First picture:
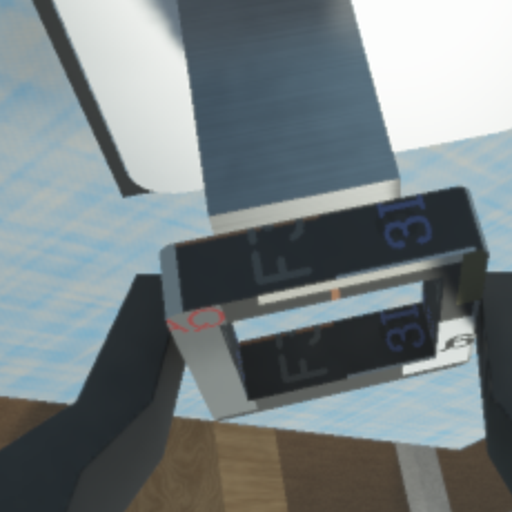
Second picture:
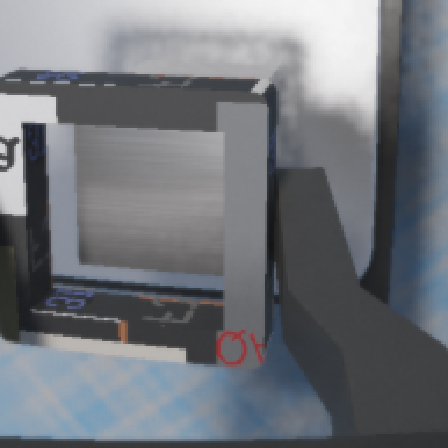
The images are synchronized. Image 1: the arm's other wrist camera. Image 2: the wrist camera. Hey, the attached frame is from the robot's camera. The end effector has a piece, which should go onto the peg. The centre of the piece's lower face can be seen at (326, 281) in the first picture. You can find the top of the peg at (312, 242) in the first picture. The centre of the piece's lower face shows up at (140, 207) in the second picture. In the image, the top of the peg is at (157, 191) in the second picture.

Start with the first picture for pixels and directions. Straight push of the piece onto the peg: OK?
Yes. It's lined up and straight, so push it straight on.
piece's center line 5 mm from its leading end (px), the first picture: (333, 315)
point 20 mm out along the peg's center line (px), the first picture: (341, 381)
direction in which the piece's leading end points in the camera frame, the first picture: [-0.24, -0.81, 0.53]
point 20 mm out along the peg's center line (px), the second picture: (116, 236)
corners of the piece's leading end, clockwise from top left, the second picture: (9, 67), (277, 78), (273, 341), (21, 316)
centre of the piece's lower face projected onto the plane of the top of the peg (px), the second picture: (152, 193)
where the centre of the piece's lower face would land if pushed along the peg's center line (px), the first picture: (317, 239)
